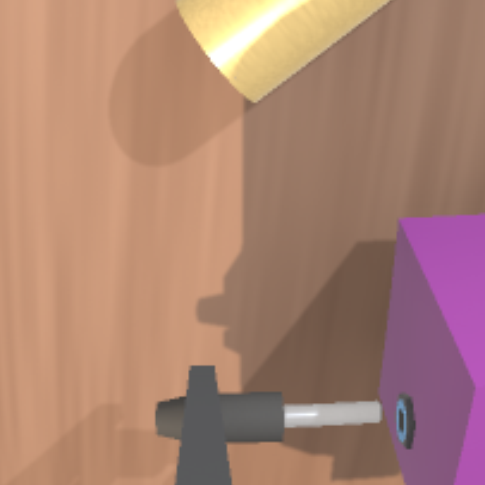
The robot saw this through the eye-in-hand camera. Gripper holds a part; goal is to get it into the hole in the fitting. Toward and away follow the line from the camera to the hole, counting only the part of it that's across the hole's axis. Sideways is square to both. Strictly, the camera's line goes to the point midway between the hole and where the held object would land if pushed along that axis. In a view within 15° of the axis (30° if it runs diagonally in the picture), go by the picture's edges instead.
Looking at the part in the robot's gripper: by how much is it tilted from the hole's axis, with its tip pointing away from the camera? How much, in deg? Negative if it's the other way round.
0.0
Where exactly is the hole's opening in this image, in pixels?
(401, 420)
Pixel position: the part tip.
(381, 411)
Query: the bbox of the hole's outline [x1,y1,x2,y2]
[398, 408, 404, 433]
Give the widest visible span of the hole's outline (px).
25
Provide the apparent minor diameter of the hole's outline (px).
6
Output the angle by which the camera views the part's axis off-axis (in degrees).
78.2
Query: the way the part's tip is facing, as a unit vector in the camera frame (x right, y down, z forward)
[1.00, -0.01, -0.01]
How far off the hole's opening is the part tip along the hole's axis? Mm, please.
3 mm
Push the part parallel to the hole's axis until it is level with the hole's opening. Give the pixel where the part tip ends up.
(399, 409)
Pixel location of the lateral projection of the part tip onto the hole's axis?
(382, 422)
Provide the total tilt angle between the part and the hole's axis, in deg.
0.0
